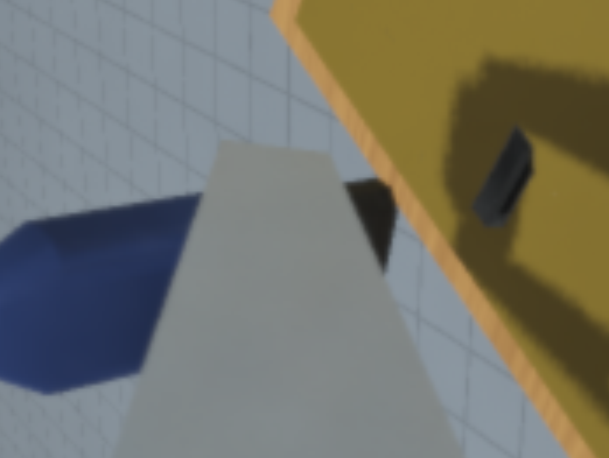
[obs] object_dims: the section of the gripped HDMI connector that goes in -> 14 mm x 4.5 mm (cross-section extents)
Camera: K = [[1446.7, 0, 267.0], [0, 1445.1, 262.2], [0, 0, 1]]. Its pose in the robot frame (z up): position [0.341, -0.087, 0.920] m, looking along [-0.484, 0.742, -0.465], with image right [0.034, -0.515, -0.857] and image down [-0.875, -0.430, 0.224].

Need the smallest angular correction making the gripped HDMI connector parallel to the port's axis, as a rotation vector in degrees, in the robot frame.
[-2, -5, 0]
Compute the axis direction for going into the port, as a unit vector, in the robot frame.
[0.00, 0.00, -1.00]
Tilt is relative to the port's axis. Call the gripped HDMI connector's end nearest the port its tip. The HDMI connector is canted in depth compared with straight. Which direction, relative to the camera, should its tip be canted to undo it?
Toward the camera
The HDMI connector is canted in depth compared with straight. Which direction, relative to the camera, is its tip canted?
Away from the camera
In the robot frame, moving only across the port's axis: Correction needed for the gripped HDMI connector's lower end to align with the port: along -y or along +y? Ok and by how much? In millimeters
2.1 mm +y
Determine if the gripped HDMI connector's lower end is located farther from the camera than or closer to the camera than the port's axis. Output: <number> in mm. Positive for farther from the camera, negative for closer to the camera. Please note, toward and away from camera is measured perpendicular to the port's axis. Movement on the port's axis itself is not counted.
-0.8
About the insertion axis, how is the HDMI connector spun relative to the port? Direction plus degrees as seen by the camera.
CCW 21°
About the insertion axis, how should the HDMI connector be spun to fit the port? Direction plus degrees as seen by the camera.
CW 21°
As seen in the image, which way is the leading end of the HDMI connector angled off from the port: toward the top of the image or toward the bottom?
bottom
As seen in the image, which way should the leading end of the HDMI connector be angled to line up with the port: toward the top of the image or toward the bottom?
top
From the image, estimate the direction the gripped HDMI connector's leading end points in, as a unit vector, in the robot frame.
[-0.08, 0.04, -1.00]
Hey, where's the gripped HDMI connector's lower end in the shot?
(380, 240)
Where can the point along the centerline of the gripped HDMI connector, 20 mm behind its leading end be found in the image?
(232, 269)
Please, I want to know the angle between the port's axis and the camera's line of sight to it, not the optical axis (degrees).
52
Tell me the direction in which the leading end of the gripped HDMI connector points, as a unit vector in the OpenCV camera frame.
[0.83, -0.17, 0.53]
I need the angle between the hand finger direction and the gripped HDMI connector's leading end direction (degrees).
56
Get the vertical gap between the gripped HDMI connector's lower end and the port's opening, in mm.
19.9
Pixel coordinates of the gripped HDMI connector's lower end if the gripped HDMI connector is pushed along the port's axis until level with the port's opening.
(515, 204)
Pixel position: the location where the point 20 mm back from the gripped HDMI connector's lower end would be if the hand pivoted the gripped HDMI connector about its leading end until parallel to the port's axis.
(228, 280)
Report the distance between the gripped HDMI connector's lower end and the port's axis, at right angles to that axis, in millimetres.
2.9
